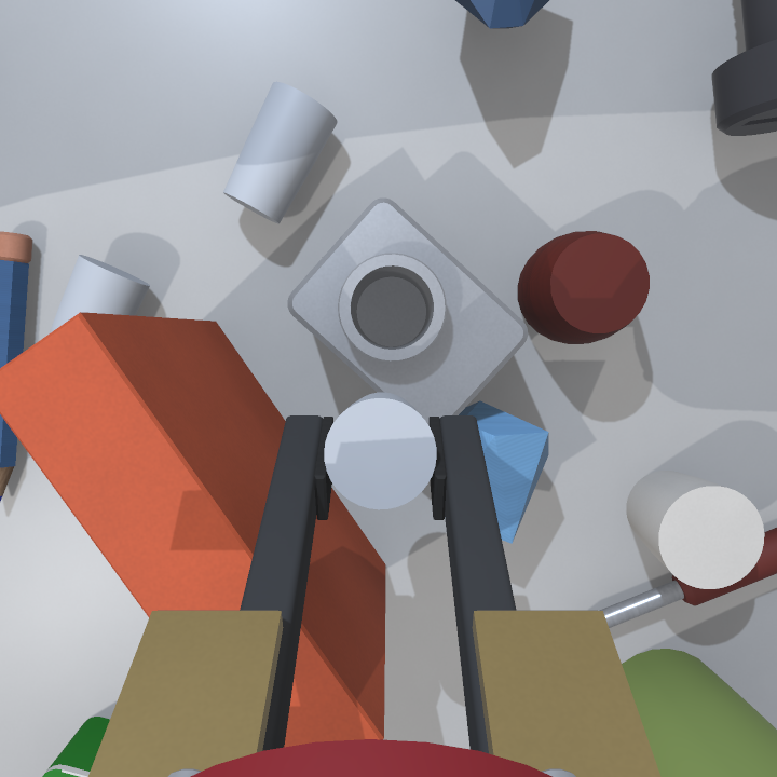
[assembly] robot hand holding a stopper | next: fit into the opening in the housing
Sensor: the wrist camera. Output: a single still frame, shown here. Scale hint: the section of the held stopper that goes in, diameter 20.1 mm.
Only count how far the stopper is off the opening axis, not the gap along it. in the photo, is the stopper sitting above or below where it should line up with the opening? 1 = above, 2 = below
2
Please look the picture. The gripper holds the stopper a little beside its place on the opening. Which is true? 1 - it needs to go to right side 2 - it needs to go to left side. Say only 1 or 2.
1
